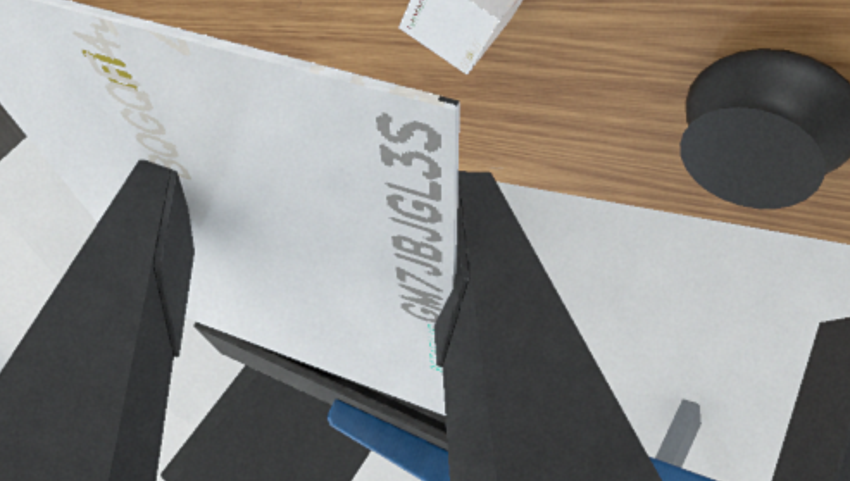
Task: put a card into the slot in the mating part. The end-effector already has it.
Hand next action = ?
Swing the card's back end 7 degrees to the right and 11 degrees toward the bottom of the picture, pivoting on its leading end. Twist it 2 degrees clockwise, as seen from its back end. Shift the card 6.6 mm to the right and 3.1 mm toward the bottom of the picture. Then slide it straight in.
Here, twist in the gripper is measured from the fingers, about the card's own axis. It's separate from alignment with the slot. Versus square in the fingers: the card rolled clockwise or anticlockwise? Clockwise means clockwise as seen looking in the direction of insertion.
Clockwise
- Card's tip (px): [303, 359]
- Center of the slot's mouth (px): [341, 380]
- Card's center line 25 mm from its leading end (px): [276, 305]
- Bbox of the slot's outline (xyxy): [208, 316, 480, 446]
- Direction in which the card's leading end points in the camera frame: [0.14, 0.44, 0.88]
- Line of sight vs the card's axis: 21 degrees
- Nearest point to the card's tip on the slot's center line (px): [341, 377]
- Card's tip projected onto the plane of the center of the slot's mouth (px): [304, 363]
